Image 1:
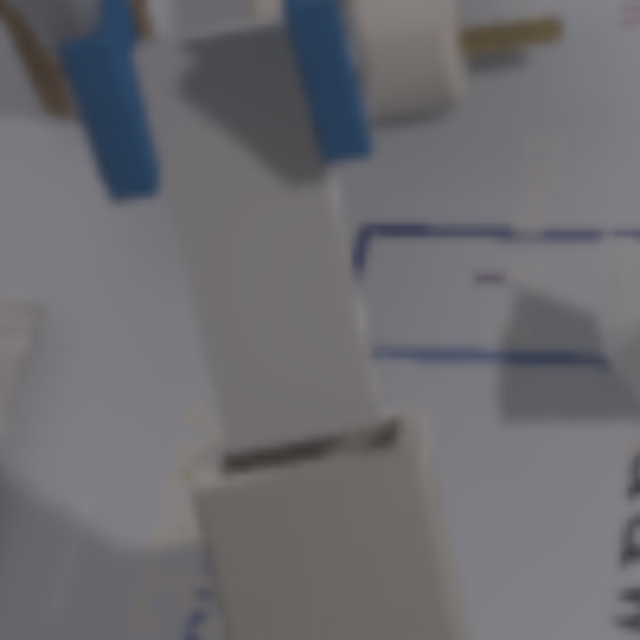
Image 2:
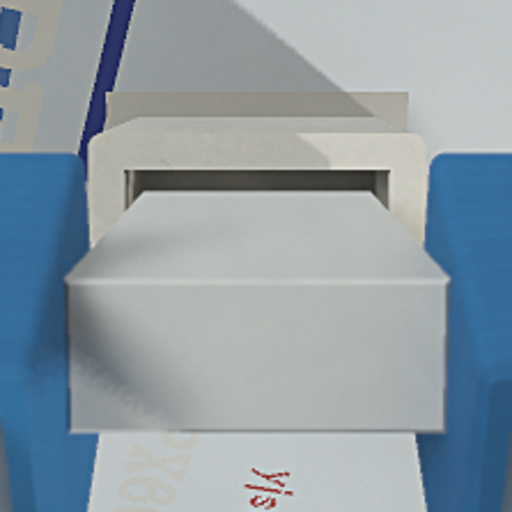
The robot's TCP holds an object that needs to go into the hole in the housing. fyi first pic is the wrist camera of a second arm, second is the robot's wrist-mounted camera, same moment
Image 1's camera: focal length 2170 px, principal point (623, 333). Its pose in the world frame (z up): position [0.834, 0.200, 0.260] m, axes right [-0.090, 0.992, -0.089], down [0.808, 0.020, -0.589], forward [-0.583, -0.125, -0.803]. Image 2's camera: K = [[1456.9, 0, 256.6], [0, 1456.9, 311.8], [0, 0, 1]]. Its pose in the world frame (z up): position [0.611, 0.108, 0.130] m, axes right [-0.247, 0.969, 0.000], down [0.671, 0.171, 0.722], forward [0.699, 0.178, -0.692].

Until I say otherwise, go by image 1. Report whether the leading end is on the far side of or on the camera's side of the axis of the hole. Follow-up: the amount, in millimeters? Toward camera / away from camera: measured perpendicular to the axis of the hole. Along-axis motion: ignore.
0.0 mm
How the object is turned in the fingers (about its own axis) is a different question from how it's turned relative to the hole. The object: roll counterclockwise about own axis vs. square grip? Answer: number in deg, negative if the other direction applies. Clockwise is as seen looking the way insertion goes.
0
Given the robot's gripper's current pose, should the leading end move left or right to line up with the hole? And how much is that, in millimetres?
0.0 mm
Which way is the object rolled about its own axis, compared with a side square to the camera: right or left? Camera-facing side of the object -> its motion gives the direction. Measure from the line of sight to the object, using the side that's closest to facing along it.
left
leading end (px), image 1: (306, 431)
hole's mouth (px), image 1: (309, 446)
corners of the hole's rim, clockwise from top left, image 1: (225, 447), (399, 415), (397, 444), (216, 478)
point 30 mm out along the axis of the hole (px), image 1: (257, 212)
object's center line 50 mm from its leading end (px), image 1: (217, 31)
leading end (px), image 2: (257, 238)
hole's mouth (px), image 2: (257, 235)
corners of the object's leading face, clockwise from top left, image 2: (143, 191), (370, 191), (369, 284), (144, 284)
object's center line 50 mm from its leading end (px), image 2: (257, 356)
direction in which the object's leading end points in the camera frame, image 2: [0.00, -0.17, 0.99]
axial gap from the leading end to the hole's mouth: 1.9 mm
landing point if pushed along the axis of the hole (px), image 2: (257, 235)
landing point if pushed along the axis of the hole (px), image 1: (309, 446)
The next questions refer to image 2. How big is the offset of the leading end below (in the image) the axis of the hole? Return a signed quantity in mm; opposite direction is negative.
0.0
